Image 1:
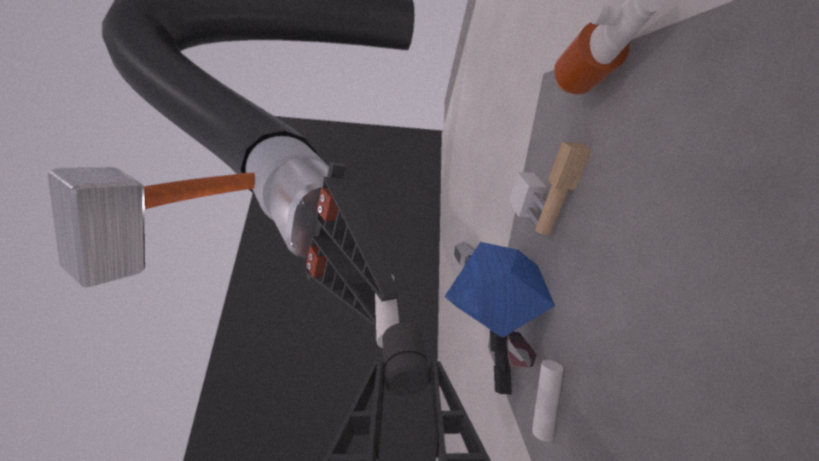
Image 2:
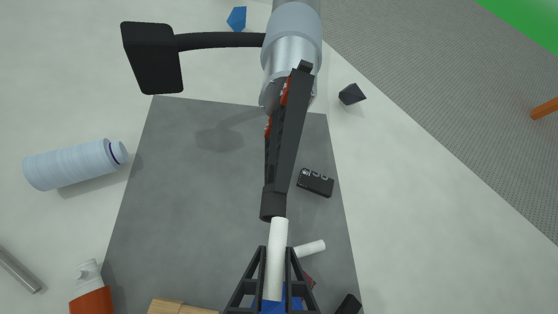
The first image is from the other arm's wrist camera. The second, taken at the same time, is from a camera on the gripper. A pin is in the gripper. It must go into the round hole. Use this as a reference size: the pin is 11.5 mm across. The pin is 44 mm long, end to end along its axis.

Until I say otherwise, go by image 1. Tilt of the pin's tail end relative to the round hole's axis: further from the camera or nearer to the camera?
Nearer
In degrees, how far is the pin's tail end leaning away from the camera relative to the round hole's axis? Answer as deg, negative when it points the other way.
-3
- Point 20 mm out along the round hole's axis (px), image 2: (269, 250)
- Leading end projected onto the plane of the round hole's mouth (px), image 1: (389, 343)
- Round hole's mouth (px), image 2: (272, 219)
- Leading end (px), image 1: (389, 340)
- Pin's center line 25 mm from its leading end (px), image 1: (386, 302)
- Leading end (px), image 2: (280, 219)
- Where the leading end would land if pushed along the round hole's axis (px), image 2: (280, 217)
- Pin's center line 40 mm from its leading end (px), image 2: (272, 290)
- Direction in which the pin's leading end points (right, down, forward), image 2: [0.11, -0.81, 0.58]
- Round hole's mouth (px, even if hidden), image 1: (402, 336)
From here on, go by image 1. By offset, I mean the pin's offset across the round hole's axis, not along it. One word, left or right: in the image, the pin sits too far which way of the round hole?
left
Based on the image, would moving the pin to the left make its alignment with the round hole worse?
Yes
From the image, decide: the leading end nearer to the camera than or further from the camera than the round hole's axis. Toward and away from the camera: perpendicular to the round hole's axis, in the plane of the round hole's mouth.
Further
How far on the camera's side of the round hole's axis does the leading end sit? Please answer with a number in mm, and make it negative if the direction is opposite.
-3.3
